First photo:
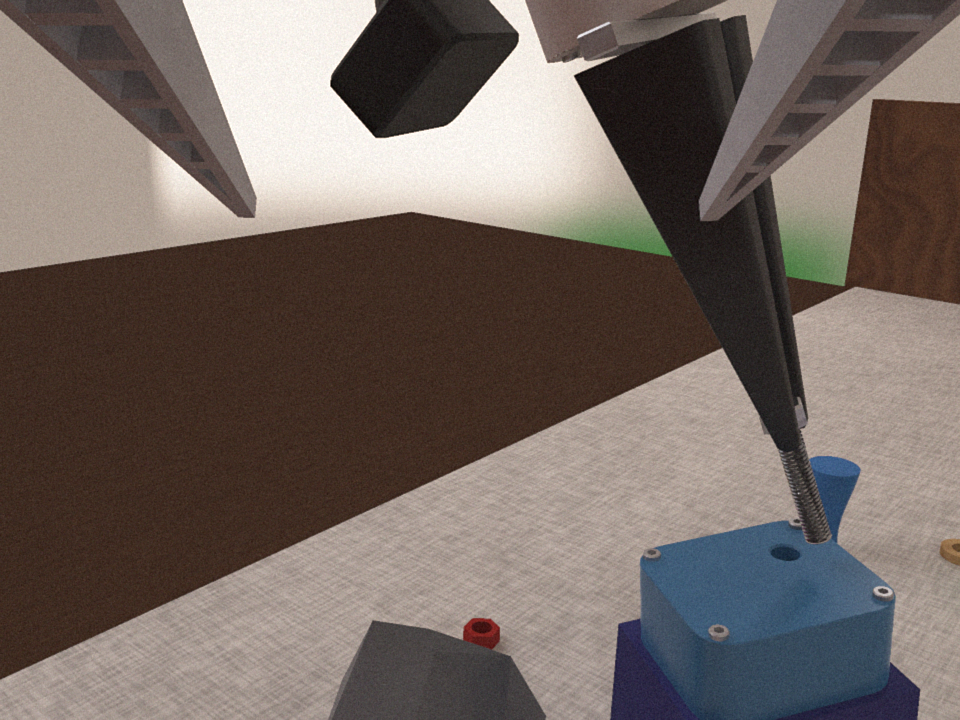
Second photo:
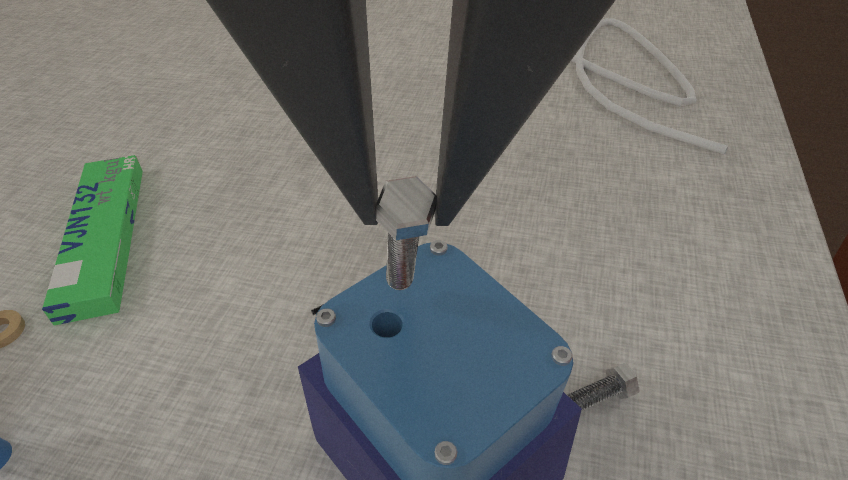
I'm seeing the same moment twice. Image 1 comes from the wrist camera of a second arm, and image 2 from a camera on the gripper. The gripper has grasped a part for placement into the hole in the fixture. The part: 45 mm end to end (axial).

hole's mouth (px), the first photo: [785, 552]
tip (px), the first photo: [818, 538]
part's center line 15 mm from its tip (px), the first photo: [805, 494]
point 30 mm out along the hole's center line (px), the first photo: [789, 465]
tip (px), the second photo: [399, 278]
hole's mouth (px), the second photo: [387, 323]
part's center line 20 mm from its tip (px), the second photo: [402, 248]
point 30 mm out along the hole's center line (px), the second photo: [385, 254]
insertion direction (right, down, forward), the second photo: [-0.03, 0.68, 0.73]
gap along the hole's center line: 8.6 mm
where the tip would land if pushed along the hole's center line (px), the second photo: [399, 296]
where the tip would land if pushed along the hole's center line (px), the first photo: [817, 562]
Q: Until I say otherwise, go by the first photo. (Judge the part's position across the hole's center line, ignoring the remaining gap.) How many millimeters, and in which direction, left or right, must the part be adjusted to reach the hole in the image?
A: 9.4 mm, left
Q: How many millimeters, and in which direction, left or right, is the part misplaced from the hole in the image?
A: 9.4 mm, right
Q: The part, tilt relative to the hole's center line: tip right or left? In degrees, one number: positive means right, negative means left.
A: +17
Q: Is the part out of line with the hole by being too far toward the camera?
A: Yes
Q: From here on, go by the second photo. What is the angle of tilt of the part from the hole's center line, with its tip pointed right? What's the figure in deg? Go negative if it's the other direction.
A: -2
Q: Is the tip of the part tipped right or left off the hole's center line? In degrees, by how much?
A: 2° left
